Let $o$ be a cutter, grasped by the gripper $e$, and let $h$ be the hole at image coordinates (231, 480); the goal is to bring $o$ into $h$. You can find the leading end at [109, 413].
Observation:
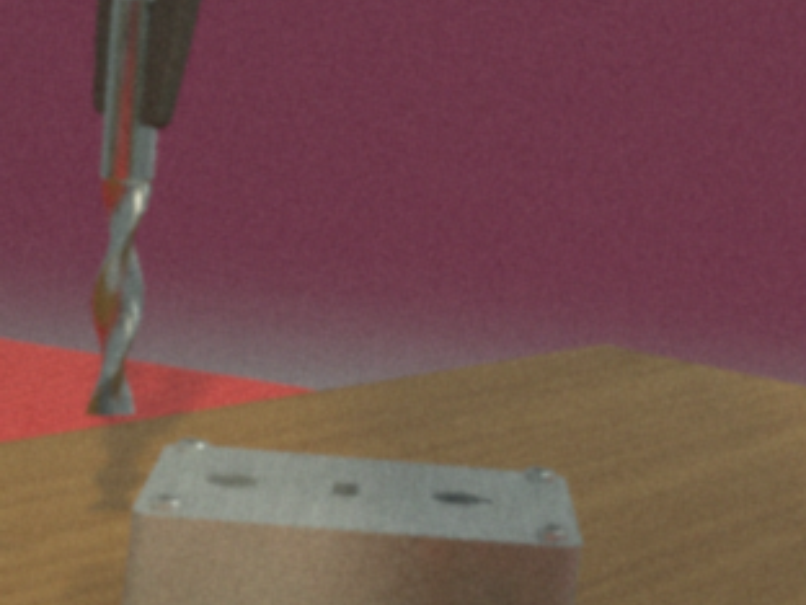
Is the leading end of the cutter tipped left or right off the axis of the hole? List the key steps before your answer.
Leading end at [109, 413]
50 mm back along its center line: [127, 170]
If it were straight, that would be at [137, 171]
The difference has a component of 10.5 px left
At about 5.12 px/mm, that's 10.5 / 5.12 = 2.1 mm
Its upper end leans asin(2.1 / 50) = 2° that way, so its leading end points right
Answer: right

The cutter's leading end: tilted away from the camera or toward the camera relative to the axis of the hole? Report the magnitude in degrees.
toward, 1°

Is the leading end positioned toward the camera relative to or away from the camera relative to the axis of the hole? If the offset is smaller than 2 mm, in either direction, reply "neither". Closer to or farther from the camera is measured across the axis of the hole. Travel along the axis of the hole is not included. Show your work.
Leading end at [109, 413], hole at [231, 480]
Gap along the axis ≈ 3.6 mm
Pushed straight in, it lands at [107, 430]
Its miss has a component of 41.9 px away from the camera
Scale that way ≈ 1.16 px/mm
Offset = 41.9 / 1.16 = 36.1 mm
Answer: away

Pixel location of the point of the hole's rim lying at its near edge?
[231, 487]

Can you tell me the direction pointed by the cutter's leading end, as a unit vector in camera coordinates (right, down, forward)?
[-0.08, 1.00, 0.02]

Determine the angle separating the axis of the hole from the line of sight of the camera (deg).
76°
